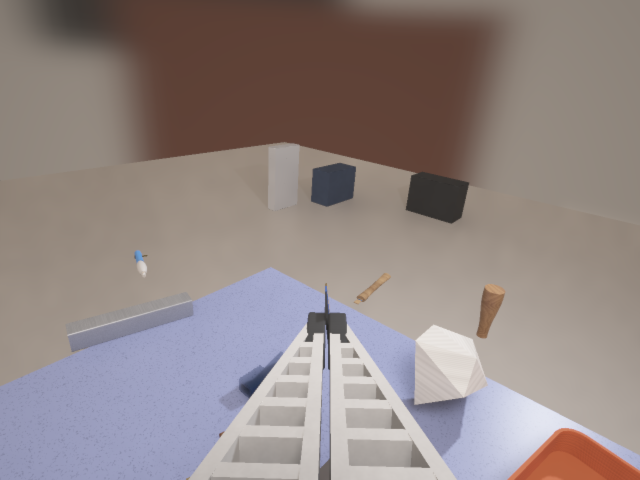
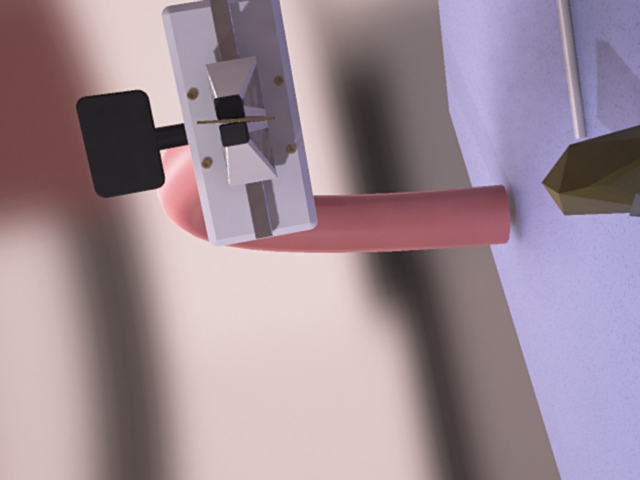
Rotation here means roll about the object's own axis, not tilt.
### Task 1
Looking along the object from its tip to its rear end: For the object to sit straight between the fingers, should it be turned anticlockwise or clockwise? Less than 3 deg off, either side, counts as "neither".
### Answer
anticlockwise

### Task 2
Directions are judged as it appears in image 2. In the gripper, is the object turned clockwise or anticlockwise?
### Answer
clockwise

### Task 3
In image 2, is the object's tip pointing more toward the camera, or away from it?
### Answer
toward

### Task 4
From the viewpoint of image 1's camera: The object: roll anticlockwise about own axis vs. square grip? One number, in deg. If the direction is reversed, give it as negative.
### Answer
+6
